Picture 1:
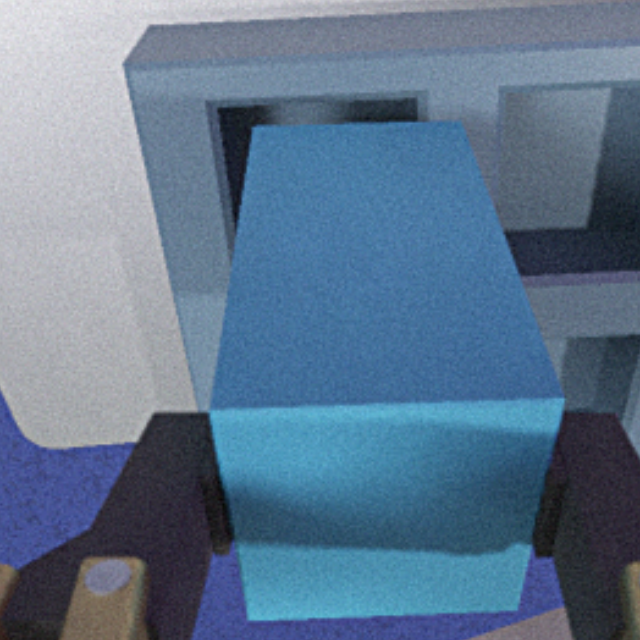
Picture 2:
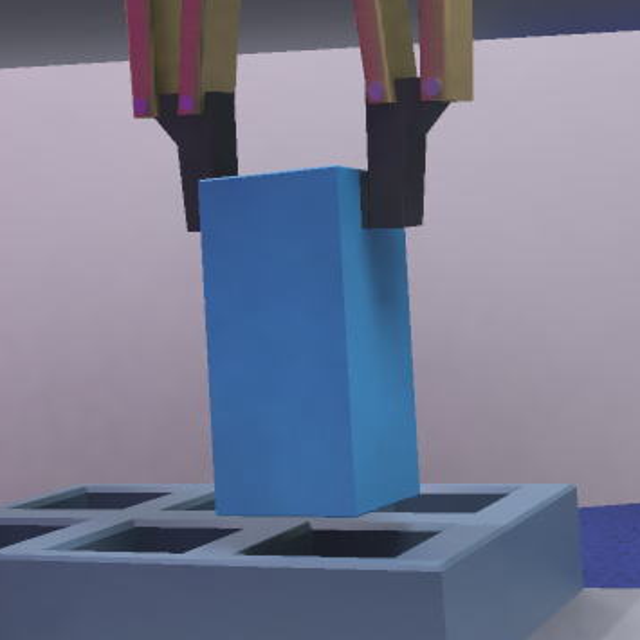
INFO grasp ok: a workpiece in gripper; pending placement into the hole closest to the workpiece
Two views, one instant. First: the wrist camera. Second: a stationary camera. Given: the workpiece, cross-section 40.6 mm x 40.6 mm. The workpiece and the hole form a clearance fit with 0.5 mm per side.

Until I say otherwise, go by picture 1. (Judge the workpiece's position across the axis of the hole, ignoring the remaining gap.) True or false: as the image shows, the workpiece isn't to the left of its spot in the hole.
True
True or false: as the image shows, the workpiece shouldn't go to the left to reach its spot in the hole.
False
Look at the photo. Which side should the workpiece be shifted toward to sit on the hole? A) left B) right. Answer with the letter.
A
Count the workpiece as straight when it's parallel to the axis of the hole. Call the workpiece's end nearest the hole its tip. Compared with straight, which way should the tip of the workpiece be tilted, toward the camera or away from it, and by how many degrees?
Away from the camera, 2°
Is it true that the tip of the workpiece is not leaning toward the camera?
No
